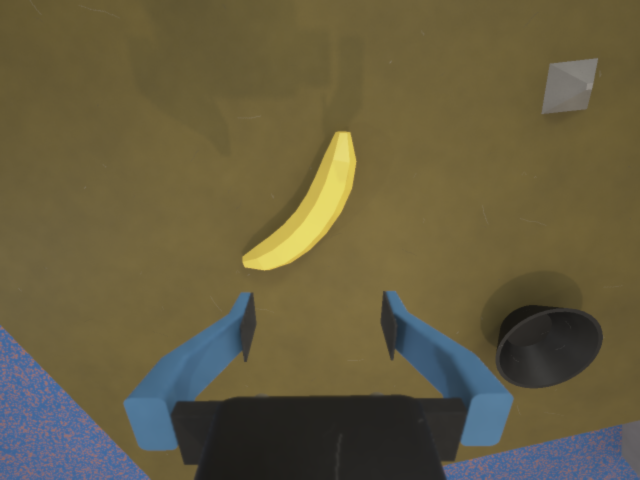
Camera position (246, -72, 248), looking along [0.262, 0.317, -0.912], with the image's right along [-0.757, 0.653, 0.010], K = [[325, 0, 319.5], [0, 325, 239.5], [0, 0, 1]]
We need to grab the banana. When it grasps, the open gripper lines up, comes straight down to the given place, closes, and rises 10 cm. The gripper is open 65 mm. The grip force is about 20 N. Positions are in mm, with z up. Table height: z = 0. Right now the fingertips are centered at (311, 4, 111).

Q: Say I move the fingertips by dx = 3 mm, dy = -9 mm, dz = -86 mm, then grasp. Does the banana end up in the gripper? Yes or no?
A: No
